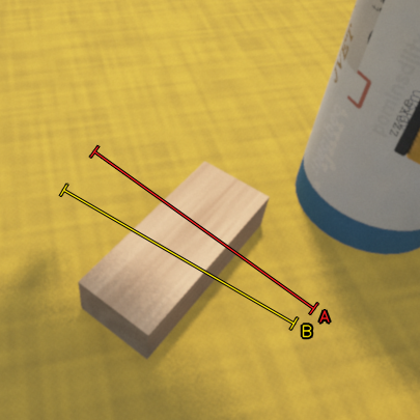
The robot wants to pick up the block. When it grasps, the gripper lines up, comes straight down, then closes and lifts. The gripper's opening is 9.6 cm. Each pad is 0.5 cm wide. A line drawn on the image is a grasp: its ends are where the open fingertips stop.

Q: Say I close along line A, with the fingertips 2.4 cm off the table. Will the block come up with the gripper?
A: No
